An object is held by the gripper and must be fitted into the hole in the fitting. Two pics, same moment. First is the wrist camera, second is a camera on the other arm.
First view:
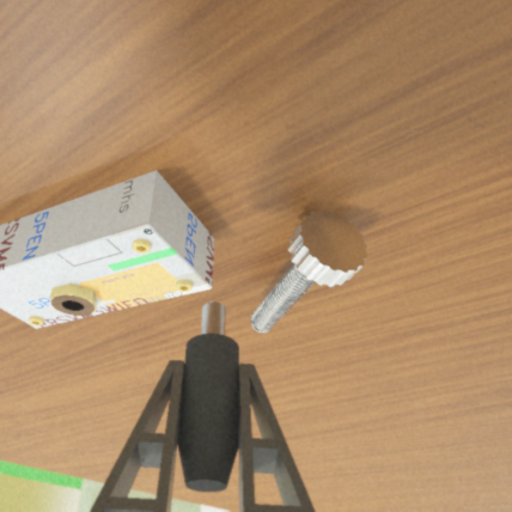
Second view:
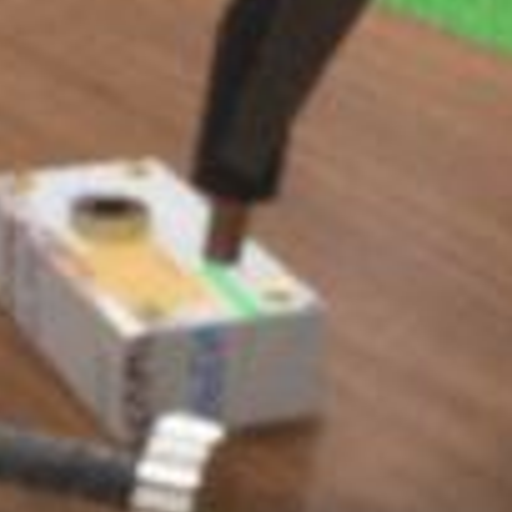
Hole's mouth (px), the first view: [72, 305]
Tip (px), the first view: [214, 306]
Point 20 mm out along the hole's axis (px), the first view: [56, 375]
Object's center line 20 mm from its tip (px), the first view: [210, 385]
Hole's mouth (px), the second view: [110, 207]
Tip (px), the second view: [220, 263]
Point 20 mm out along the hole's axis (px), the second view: [114, 82]
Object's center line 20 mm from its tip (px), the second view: [246, 123]
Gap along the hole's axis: 8.4 mm
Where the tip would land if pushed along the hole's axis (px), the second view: [217, 320]
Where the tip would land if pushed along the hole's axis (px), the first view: [215, 275]
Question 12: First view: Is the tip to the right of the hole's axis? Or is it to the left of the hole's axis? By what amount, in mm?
35.5 mm right
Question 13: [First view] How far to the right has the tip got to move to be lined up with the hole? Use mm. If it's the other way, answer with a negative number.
-35.5
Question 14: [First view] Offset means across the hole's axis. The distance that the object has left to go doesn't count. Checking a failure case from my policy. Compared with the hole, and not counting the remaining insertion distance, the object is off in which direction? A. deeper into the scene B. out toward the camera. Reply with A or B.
B
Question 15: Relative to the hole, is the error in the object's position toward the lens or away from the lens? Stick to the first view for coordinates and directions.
Toward the lens
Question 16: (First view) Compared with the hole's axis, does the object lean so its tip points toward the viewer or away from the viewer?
Away
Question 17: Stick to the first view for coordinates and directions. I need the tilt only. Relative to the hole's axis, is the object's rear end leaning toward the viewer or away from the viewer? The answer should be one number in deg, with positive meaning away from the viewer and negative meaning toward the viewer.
-6
